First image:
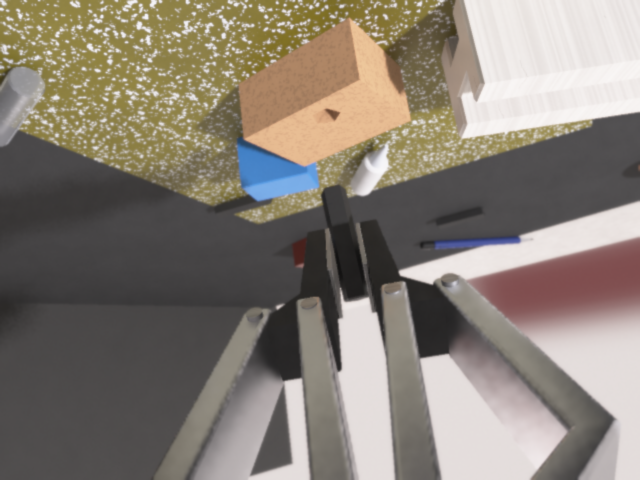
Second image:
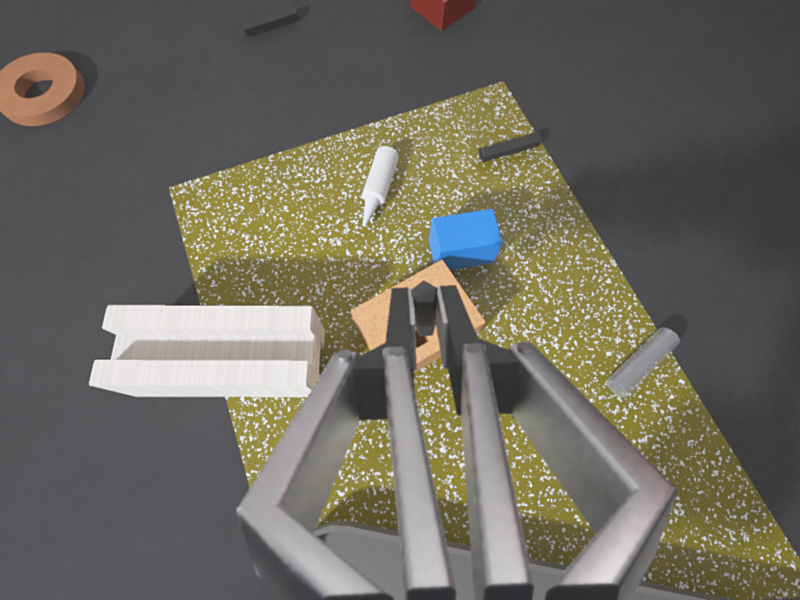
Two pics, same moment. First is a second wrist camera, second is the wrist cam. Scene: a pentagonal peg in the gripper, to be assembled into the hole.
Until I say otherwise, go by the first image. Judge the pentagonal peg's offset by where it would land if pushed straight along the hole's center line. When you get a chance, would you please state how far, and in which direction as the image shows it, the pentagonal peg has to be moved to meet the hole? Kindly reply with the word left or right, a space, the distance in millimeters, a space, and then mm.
right 2 mm
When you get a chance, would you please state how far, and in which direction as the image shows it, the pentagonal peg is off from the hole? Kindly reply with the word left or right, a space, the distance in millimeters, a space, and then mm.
left 2 mm
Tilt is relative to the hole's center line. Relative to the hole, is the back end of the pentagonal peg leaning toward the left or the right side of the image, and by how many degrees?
Toward the right side, 4 degrees
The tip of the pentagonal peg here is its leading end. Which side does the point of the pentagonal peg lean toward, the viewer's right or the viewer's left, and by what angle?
The viewer's left, 4°
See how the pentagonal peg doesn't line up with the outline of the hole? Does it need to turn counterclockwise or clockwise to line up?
counterclockwise
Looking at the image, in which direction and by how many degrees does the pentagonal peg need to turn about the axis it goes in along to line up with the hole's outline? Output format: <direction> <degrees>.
counterclockwise 29
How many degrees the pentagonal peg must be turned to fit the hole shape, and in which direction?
29° counterclockwise
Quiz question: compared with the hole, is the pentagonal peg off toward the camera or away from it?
Toward it
